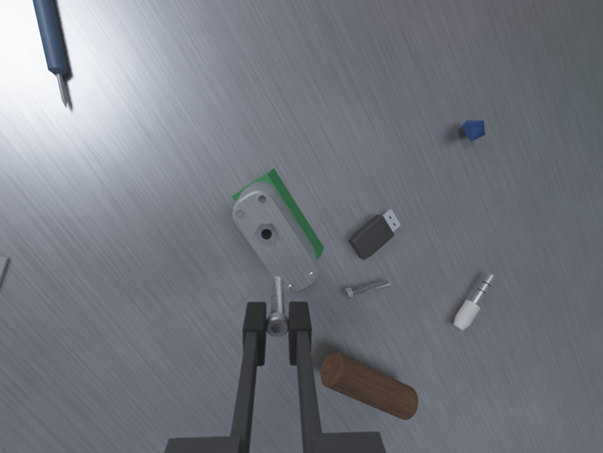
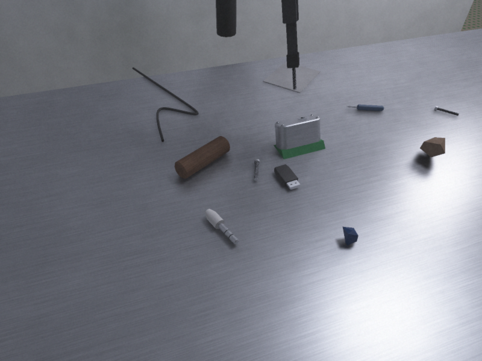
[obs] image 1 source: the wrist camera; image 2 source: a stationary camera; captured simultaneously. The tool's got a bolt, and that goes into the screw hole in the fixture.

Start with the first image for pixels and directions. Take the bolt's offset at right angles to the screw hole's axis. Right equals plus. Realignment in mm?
-6.7 mm
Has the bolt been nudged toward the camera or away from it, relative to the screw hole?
Away from it
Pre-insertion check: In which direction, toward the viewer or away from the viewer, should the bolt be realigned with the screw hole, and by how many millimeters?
Toward the viewer, 7.7 mm
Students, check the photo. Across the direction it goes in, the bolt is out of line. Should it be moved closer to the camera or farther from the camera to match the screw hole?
Closer
